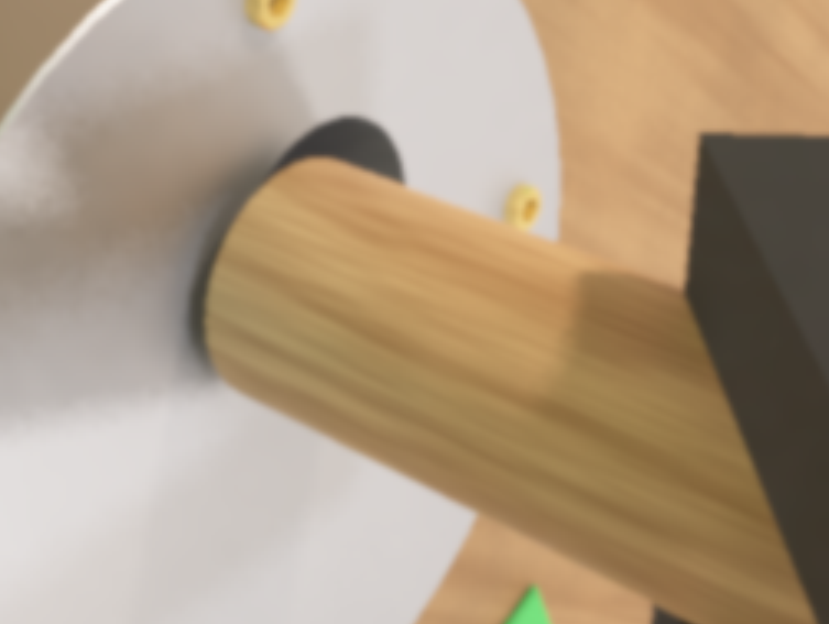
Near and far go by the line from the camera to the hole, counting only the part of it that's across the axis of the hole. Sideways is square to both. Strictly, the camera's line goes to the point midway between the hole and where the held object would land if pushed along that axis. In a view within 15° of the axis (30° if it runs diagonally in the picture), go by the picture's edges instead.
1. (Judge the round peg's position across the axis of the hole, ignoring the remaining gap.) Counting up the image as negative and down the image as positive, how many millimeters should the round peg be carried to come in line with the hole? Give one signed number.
-3.9 mm
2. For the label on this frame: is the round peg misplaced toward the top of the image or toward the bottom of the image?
Bottom
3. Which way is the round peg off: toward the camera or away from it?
Toward the camera, 4.8 mm.
